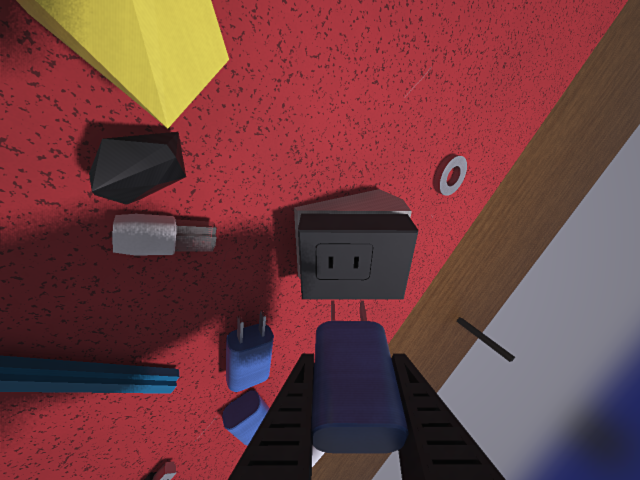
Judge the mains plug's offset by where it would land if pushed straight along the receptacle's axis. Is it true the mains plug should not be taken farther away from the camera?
Yes

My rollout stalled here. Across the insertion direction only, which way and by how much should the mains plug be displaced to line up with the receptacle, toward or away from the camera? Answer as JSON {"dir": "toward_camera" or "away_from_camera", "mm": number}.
{"dir": "toward_camera", "mm": 7.5}

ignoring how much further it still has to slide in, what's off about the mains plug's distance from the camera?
it's too far
